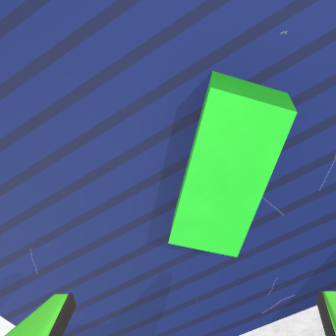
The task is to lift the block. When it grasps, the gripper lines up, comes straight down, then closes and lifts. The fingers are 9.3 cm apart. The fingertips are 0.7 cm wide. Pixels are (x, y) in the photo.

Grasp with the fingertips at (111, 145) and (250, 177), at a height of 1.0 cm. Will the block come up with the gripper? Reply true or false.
false
